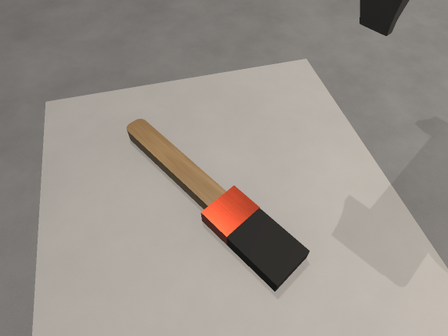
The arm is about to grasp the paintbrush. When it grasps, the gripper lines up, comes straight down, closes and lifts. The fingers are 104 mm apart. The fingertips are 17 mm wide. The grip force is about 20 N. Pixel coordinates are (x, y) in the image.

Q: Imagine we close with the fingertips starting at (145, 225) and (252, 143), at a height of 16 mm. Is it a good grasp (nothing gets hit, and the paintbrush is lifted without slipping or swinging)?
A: No.
